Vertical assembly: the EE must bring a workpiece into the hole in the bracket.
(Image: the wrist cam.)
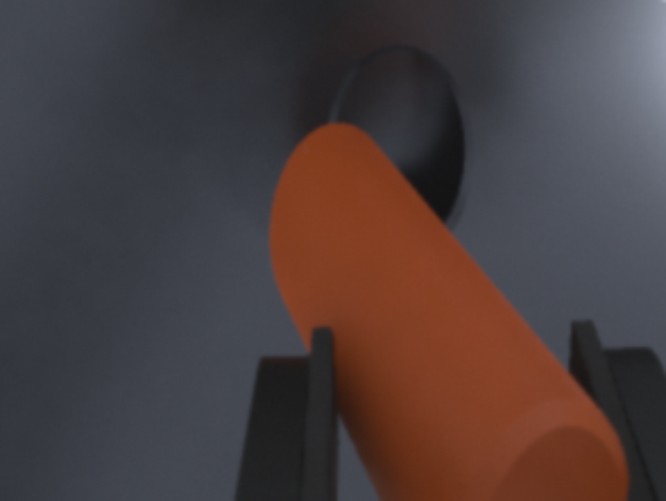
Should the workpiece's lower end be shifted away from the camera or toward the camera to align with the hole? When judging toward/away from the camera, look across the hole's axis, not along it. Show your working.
Tip at [331, 226], hole at [400, 157]
Gap along the axis ≈ 10.9 mm
Pushed straight in, it lands at [334, 178]
Its miss has a component of 19.6 px away from the camera
Scale that way ≈ 7.0 px/mm
Offset = 19.6 / 7.0 = 2.8 mm
Final answer: Toward

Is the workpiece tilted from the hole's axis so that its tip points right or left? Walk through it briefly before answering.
Tip at [331, 226]
30 mm back along its center line: [444, 403]
If it were straight, that would be at [320, 422]
The difference has a component of 123.7 px right
At about 11.48 px/mm, that's 123.7 / 11.48 = 10.8 mm
Its back end leans asin(10.8 / 30) = 21° that way, so its tip points left
Final answer: Left

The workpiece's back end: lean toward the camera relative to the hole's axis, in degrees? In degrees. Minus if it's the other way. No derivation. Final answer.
0

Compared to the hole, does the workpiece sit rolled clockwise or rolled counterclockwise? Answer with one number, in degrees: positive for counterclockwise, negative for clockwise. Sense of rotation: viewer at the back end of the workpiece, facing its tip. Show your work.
Across its tip, its midline runs from [277, 239] to [383, 213]
Matched to the hole, that would run from [277, 239] to [383, 213]
So it's rolled about 0°
Final answer: 0

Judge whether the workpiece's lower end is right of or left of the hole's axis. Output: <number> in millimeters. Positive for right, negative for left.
-8.4
